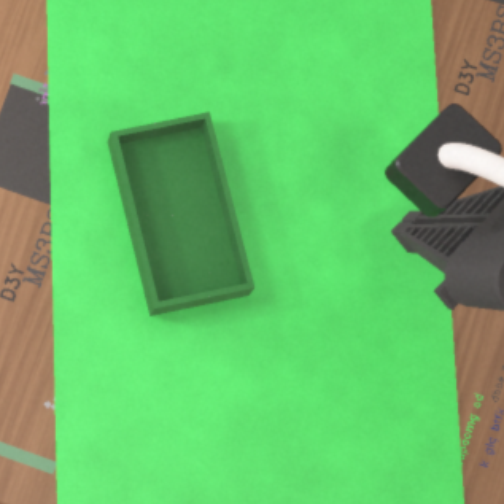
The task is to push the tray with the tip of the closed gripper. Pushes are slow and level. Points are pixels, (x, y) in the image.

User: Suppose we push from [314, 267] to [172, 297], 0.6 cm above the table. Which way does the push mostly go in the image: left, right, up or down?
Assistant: left

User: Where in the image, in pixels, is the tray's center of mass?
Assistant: [179, 215]

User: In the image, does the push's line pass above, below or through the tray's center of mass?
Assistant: Below it

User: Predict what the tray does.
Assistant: It slides, and turns clockwise by about 40° (seen from above).
